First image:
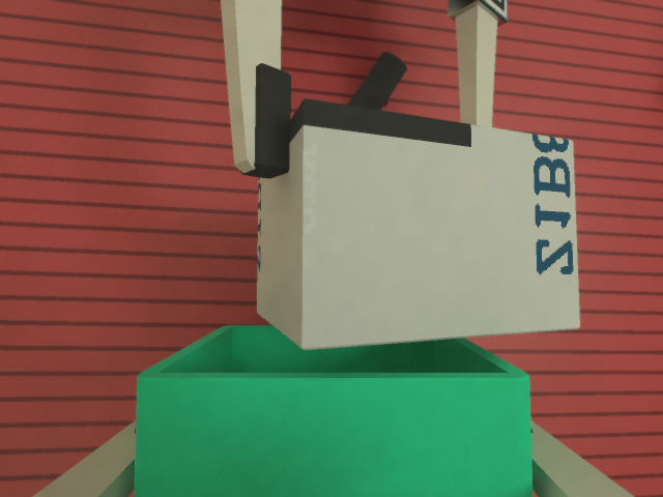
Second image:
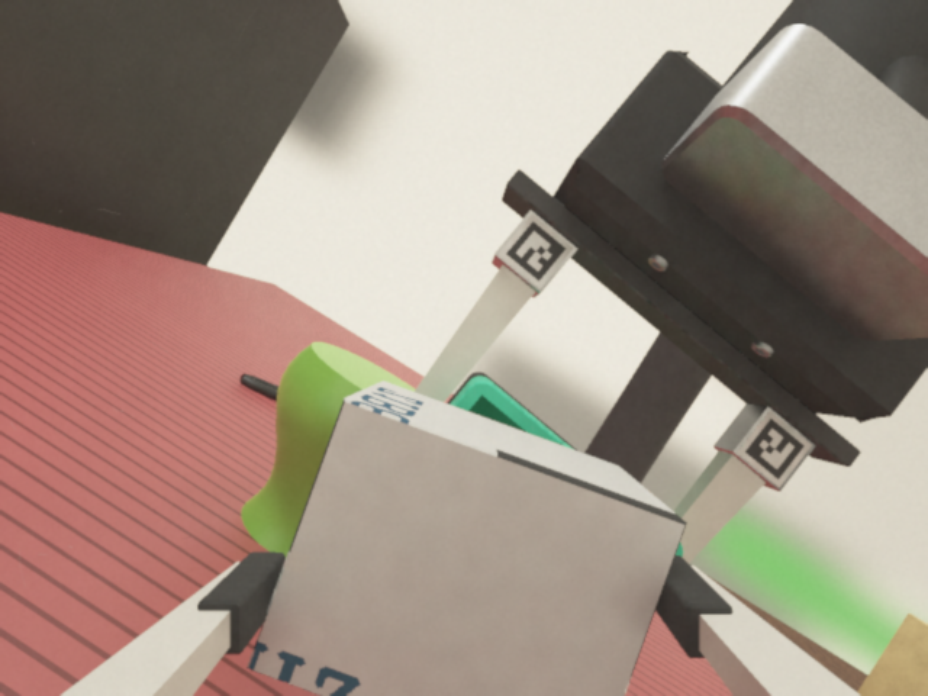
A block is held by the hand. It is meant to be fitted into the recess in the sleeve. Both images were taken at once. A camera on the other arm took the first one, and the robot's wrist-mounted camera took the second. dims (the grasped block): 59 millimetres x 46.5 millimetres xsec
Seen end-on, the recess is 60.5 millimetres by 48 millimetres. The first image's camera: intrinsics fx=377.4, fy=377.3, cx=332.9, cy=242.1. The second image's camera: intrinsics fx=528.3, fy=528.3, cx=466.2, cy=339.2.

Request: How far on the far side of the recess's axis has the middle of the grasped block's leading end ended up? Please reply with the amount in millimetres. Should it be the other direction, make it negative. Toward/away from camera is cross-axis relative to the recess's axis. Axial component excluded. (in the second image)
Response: -11
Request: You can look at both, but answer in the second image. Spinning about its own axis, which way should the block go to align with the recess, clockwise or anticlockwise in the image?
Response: It should go clockwise.
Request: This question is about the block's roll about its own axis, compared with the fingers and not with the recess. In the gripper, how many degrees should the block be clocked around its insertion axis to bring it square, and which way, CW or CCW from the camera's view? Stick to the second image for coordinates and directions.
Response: 19.5° CCW
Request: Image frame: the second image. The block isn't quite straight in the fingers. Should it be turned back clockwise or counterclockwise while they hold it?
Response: It should be turned back counterclockwise, 19.5 degrees.
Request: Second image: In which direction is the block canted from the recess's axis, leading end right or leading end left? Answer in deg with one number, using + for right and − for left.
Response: 0.2
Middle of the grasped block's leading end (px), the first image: (397, 320)
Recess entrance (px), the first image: (333, 343)
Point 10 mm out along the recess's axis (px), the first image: (333, 300)
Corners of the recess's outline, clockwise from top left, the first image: (158, 372), (232, 326), (434, 326), (508, 372)
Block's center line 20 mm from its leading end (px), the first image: (396, 236)
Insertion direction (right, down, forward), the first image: [0.00, 1.00, -0.06]
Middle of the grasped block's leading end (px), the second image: (467, 515)
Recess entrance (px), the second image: (514, 548)
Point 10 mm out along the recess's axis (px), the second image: (517, 565)
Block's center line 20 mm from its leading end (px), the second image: (466, 548)
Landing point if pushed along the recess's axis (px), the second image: (467, 508)
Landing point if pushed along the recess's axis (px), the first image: (397, 343)
